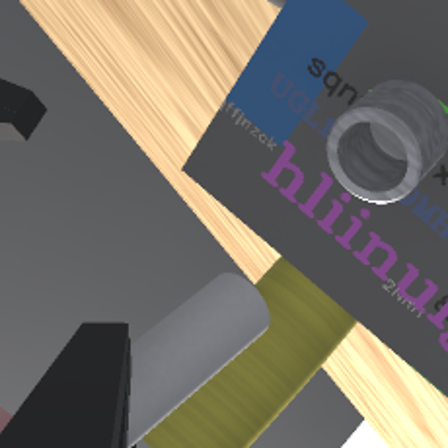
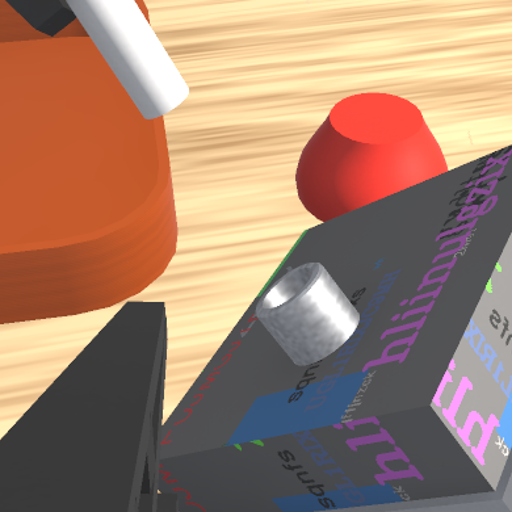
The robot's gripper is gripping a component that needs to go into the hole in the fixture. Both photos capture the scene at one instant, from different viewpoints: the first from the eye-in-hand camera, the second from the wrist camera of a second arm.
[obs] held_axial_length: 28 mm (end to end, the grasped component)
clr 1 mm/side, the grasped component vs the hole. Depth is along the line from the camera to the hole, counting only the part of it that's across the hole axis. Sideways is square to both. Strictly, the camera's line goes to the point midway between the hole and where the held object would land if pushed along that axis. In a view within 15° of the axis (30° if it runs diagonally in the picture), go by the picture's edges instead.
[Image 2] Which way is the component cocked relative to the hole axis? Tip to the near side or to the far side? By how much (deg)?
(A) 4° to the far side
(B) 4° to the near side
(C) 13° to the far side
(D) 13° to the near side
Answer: C
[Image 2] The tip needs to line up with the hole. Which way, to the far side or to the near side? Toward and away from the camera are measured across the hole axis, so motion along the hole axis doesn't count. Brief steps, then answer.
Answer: Image 2: tip at [166, 102], hole at [287, 288]
Image 1: tip at [241, 303], hole at [372, 157]
Let g be the gap along the axis, d the offset away from image 2's camera, and s the offset to the right in image 2
s ≈ 2.8 mm
In image 2 it looks 32.4 mm out along the axis: 0.95 g + 0.32 d = 32.4
In image 1 it looks 21.0 mm out along the axis: 0.54 g - 0.66 d + 0.51 s = 21.0
Solving: g = 34.6 mm, d = -1.4 mm
Answer: far side
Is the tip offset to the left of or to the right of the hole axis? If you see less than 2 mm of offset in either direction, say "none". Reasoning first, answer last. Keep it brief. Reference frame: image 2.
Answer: Tip at [166, 102], hole at [287, 288]
Gap along the axis ≈ 34.5 mm
Pushed straight in, it lands at [302, 279]
Its miss has a component of 17.5 px right
Scale that way ≈ 6.22 px/mm
Offset = 17.5 / 6.22 = 2.8 mm
Answer: right
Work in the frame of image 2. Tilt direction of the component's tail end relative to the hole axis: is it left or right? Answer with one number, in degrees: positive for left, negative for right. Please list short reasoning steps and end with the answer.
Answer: Tip at [166, 102]
10 mm back along its center line: [128, 44]
If it were straight, that would be at [122, 45]
The difference has a component of 5.7 px right
At about 7.05 px/mm, that's 5.7 / 7.05 = 0.8 mm
Its tail end leans asin(0.8 / 10) = 5° that way, so its tip points left
Answer: -5
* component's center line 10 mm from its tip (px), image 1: [179, 355]
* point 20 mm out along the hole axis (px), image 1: [304, 222]
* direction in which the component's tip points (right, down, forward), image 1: [0.61, -0.51, 0.60]
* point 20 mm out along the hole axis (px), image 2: [211, 190]
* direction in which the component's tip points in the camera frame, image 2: [0.45, 0.70, 0.56]
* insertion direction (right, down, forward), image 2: [0.58, 0.74, 0.35]
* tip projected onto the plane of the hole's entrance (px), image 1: [367, 177]
